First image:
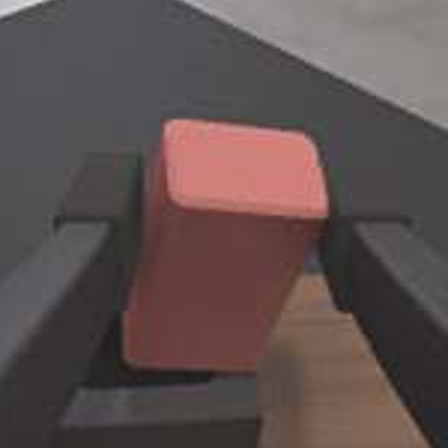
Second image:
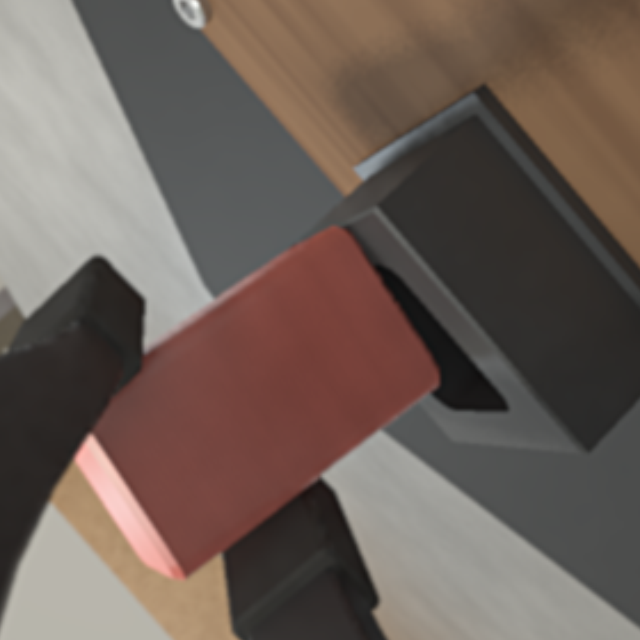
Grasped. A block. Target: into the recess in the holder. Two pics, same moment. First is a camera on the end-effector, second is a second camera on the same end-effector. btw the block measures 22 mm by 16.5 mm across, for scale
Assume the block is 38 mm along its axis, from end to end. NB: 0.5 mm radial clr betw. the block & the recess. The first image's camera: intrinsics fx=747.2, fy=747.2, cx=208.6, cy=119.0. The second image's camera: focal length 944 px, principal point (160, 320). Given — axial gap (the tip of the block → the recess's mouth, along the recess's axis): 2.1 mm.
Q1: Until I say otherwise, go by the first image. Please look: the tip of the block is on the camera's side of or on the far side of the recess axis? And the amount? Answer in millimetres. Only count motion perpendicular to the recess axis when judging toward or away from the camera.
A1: far side, 1.6 mm

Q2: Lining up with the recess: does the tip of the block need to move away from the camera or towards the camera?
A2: towards

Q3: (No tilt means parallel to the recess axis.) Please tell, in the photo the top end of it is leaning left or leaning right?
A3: right

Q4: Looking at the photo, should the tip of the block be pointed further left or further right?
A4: It should be pointed further right.

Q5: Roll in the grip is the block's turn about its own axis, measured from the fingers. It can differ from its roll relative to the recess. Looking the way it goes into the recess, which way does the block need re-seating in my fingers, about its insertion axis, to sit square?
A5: Clockwise

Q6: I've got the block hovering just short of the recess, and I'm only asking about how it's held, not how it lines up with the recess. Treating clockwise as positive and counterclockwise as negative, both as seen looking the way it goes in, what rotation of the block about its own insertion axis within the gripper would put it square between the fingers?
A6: 6°

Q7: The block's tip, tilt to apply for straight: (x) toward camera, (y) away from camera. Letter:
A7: x

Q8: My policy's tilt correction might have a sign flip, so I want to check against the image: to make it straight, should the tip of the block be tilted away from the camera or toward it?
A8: The tip should be tilted toward the camera.
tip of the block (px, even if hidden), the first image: (187, 327)
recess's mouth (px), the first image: (144, 341)
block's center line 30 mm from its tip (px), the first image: (233, 204)
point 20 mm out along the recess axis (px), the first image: (148, 255)
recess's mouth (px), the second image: (418, 341)
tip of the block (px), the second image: (366, 309)
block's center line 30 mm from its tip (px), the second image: (168, 452)
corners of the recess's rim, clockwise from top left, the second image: (331, 279), (386, 260), (518, 413), (445, 411)
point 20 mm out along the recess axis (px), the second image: (302, 455)
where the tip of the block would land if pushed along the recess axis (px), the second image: (378, 298)
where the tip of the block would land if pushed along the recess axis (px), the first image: (187, 335)
